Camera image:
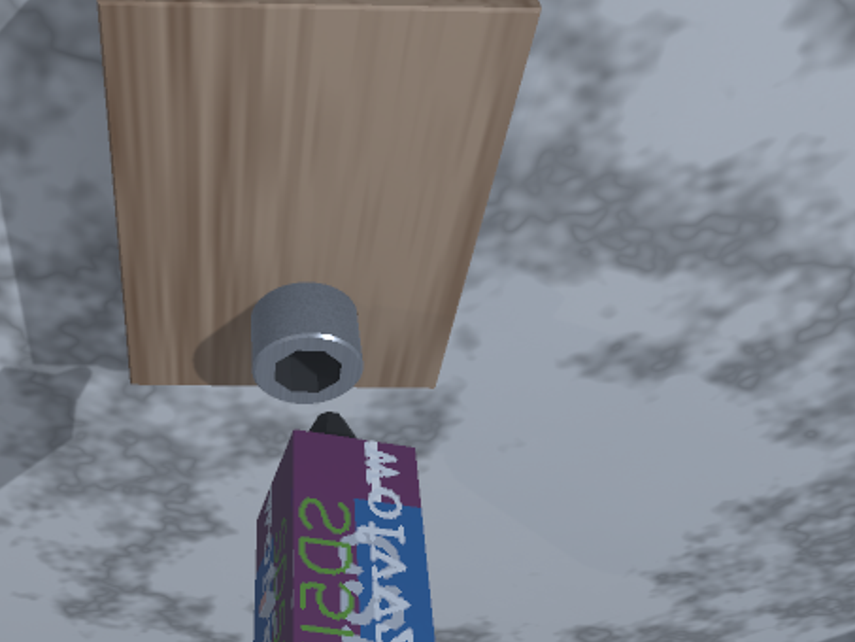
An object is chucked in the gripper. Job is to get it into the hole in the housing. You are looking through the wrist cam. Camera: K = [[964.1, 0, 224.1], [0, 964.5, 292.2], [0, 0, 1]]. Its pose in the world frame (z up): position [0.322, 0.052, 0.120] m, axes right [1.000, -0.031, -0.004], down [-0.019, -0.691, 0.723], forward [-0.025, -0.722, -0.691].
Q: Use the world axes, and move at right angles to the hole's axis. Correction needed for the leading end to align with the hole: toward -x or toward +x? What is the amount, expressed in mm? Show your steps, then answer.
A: Move to the right ≈ -2.4 mm, along [1.00, 0.09, 0.00]
Move further from the camera ≈ 2.9 mm, along [0.09, -1.00, 0.00]
x: -2.4 × 1.0 + 2.9 × 0.09 = -2.1 mm
So: -x, 2.1 mm

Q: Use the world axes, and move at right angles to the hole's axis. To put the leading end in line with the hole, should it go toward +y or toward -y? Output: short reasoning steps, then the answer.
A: Move to the right ≈ -2.4 mm, along [1.00, 0.09, 0.00]
Move further from the camera ≈ 2.9 mm, along [0.09, -1.00, 0.00]
y: -2.4 × 0.09 + 2.9 × -1.0 = -3.1 mm
So: -y

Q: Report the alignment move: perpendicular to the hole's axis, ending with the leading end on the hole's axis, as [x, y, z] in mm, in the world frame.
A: [-2.2, -3.1, 0.0]

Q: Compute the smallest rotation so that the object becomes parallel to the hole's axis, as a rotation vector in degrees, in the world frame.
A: [0, 3, 0]

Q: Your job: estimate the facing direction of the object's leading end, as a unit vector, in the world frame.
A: [0.05, 0.00, -1.00]

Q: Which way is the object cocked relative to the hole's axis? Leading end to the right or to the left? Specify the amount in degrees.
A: right, 3°

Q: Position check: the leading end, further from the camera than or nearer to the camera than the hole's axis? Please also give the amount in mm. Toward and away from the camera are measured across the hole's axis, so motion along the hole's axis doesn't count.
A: nearer, 2.9 mm

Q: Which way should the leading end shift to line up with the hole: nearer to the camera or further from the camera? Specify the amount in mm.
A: further, 2.9 mm

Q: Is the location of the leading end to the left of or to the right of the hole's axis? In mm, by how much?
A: right, 2.4 mm
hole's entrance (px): (307, 372)
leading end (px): (329, 419)
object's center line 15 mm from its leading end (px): (332, 521)
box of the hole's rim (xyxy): [274, 350, 341, 392]
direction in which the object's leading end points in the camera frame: [0.05, -0.72, 0.69]
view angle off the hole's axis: 51°
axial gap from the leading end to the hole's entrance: 10.5 mm
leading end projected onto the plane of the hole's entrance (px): (324, 357)
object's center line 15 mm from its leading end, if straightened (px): (338, 522)
